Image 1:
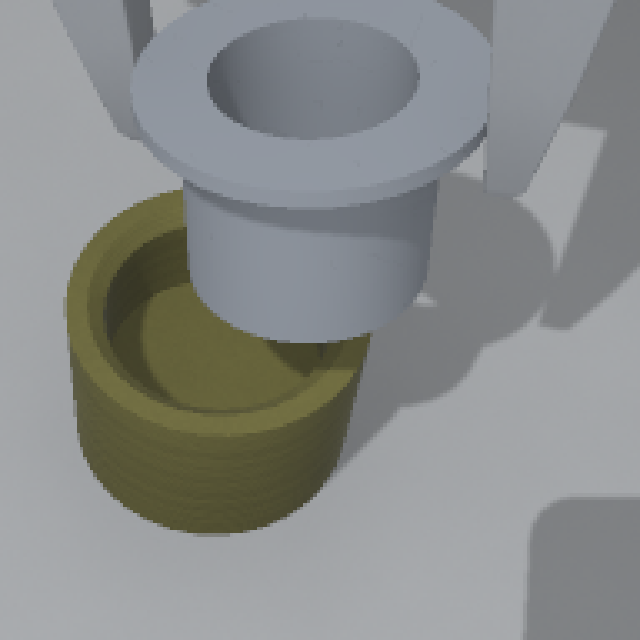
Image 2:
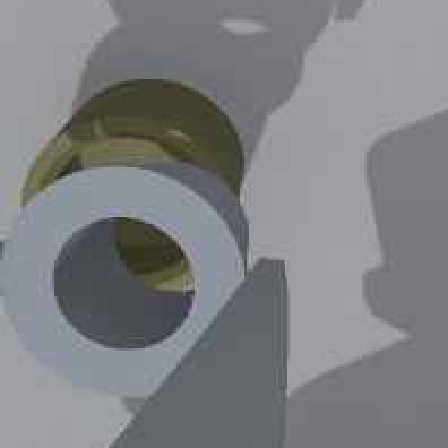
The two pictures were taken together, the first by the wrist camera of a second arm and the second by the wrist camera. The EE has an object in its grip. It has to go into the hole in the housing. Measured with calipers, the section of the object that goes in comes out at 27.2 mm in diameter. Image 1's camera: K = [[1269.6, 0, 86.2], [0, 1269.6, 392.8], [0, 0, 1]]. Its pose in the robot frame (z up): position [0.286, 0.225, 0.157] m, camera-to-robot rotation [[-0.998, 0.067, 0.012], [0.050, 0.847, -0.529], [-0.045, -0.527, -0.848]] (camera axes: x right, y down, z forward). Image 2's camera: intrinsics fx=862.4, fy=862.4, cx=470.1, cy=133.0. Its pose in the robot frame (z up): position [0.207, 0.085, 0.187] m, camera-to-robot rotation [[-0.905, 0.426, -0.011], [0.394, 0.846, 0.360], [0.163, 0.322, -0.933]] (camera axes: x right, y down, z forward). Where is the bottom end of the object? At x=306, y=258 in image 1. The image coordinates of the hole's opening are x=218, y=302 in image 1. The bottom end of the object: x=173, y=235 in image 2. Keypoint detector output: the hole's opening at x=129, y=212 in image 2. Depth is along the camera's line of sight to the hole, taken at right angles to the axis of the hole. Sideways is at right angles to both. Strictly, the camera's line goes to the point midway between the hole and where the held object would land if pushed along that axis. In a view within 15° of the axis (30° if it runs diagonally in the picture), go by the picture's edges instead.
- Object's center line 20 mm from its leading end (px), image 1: x=310, y=114
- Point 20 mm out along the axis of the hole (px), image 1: x=225, y=197
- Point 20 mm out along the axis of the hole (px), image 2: x=105, y=260
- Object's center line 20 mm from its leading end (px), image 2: x=134, y=273
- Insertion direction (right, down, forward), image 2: [-0.16, -0.32, 0.93]
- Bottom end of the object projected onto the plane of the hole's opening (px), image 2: x=183, y=207
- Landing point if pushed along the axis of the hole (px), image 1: x=296, y=321

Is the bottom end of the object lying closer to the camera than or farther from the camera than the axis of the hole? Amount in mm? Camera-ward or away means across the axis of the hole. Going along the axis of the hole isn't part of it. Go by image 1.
Closer, 1.5 mm

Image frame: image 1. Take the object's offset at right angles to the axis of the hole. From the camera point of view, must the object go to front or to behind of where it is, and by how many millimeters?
To behind, 1.5 mm

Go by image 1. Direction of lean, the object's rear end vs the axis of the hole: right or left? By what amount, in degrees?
Left, 5°

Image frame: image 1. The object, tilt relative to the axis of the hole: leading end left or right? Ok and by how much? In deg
Right, 5°

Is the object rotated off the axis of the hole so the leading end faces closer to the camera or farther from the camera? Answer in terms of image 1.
Closer

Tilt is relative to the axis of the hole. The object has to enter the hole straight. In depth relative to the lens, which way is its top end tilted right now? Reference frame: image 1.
Away from the lens

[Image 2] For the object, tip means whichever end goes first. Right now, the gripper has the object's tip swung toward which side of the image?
Right

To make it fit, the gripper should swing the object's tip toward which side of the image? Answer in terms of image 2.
Left

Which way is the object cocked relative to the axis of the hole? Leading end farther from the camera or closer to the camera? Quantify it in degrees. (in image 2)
Farther, 4°
